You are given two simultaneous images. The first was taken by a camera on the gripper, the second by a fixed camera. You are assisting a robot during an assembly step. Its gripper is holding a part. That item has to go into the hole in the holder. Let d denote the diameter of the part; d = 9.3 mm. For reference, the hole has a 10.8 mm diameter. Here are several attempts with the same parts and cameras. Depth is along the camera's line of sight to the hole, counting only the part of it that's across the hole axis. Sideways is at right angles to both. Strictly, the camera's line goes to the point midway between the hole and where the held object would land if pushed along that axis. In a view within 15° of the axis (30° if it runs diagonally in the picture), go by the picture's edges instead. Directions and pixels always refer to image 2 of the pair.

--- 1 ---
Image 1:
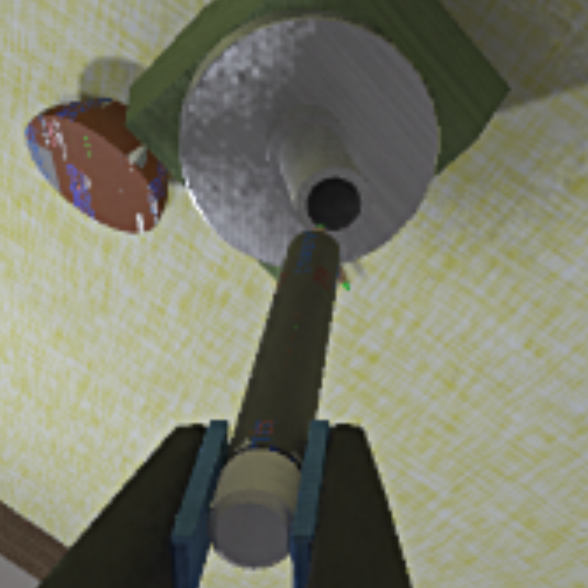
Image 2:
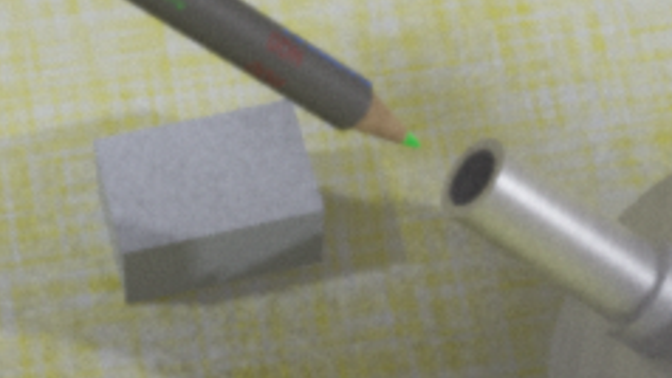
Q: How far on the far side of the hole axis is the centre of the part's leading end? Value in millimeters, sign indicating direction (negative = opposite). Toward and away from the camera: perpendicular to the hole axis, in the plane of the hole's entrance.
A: -4.2

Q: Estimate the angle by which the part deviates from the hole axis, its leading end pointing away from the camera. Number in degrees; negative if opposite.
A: 11

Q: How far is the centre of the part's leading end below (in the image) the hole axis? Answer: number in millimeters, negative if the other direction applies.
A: 0.5

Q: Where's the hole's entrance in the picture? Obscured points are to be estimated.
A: [472, 177]

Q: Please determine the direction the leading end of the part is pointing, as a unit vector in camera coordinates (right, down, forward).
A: [0.66, 0.37, 0.66]

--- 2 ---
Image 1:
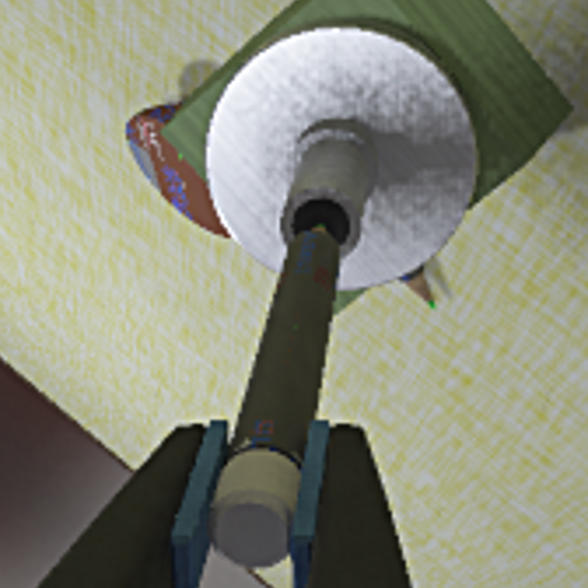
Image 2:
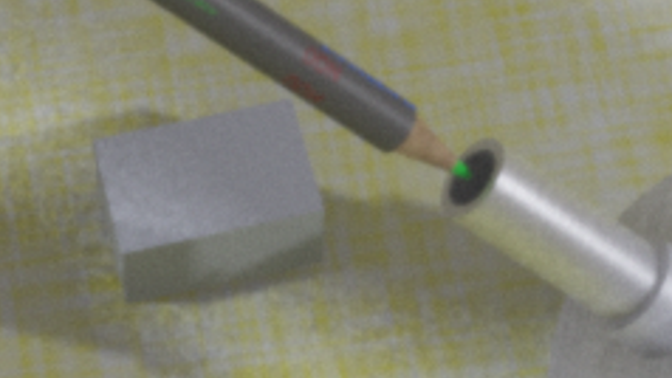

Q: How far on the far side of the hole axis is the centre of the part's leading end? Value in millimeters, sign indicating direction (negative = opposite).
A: 0.0

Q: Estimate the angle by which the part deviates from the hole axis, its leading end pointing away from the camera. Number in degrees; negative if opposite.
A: 0

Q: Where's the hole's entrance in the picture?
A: [472, 177]

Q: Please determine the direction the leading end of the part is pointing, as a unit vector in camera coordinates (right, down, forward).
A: [0.73, 0.45, 0.51]

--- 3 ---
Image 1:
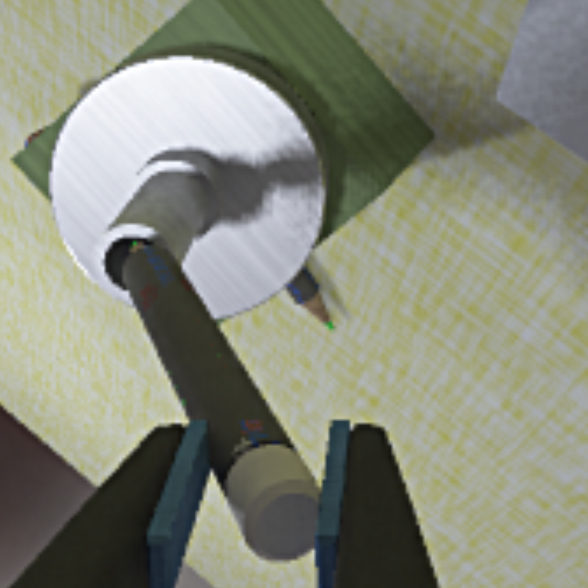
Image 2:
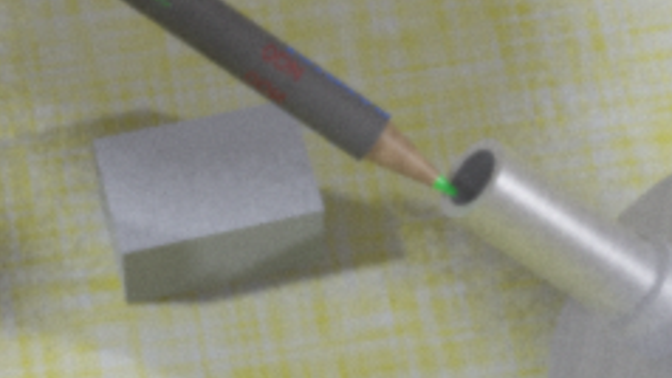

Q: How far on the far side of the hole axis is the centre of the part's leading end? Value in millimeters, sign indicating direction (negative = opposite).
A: 1.0

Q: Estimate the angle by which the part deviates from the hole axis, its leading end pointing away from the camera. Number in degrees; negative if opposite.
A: -21

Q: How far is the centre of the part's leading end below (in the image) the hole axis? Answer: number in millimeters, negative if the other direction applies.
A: 3.7

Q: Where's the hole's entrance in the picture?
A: [472, 177]

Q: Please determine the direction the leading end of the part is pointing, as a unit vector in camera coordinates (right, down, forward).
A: [0.82, 0.55, 0.18]
